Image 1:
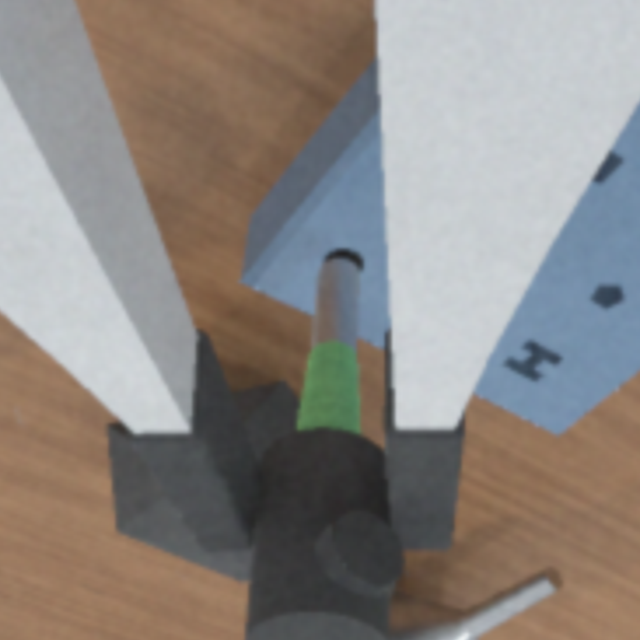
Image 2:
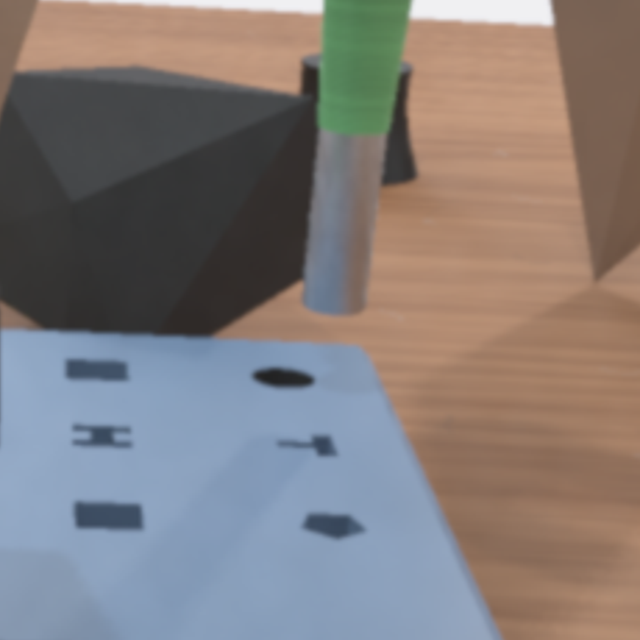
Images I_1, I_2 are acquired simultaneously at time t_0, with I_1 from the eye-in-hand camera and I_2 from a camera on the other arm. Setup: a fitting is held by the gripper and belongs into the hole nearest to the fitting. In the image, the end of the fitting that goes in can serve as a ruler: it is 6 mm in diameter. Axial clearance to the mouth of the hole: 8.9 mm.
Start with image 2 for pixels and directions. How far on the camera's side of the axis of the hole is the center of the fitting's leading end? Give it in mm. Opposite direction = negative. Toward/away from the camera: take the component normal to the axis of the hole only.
4.2

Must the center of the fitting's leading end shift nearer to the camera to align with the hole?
No
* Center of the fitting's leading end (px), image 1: (338, 273)
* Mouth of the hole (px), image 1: (343, 263)
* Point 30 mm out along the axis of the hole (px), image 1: (334, 412)
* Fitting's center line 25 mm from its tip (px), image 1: (330, 404)
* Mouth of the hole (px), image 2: (283, 378)
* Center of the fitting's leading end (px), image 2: (333, 306)
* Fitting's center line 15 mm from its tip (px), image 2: (351, 147)
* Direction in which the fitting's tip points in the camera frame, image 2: [-0.05, 0.91, 0.42]
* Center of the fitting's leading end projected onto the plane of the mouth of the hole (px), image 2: (323, 395)
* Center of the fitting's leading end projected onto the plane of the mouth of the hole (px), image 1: (341, 234)
